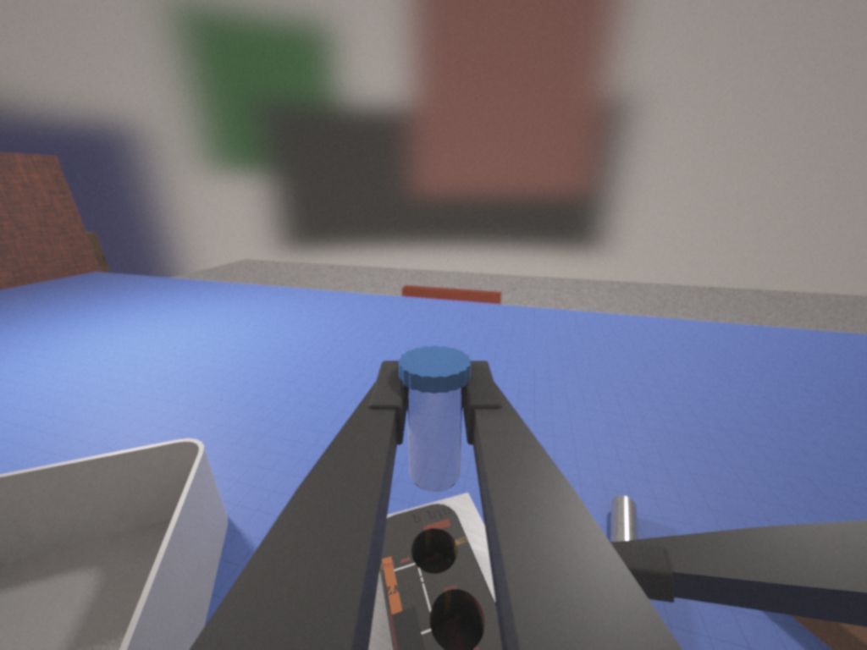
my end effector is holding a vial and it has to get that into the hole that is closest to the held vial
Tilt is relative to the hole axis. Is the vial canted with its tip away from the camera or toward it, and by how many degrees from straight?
Tip toward the camera, 2°

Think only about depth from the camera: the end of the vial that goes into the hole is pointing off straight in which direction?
Toward the camera

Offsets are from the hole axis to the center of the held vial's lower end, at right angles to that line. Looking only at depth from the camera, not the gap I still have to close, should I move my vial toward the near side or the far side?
Toward the far side.
